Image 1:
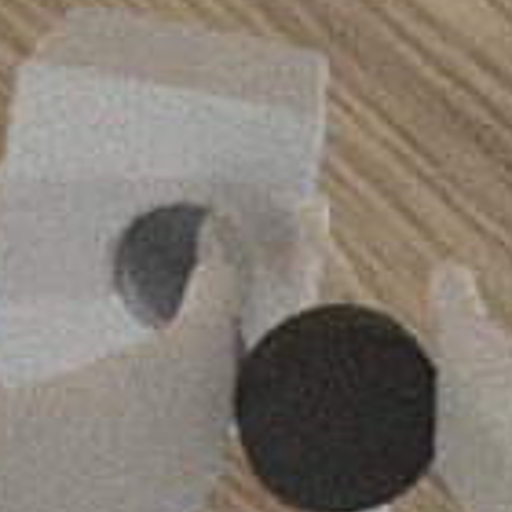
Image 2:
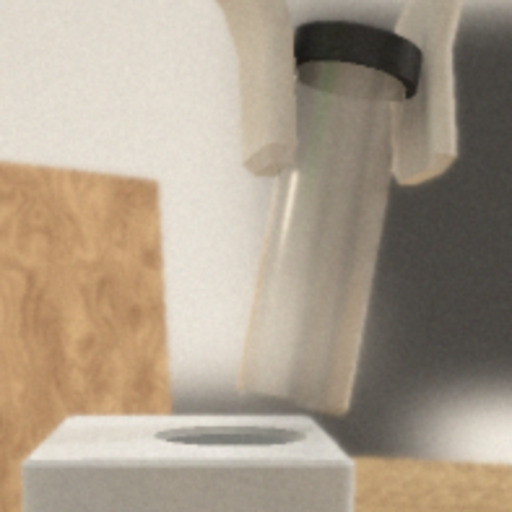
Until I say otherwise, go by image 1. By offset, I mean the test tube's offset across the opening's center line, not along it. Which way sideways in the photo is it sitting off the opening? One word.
right
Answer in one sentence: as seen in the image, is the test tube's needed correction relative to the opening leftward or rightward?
Its needed correction is leftward.
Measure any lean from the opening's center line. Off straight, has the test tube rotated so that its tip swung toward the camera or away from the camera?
Away from the camera
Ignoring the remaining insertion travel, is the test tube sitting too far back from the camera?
No.
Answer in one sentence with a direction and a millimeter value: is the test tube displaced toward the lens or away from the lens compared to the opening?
It is displaced 7.4 mm toward the lens.
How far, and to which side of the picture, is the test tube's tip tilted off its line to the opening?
10° to the left
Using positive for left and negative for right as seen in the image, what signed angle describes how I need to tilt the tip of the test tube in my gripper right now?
-10°
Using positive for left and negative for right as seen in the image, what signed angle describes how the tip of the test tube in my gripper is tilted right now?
10°
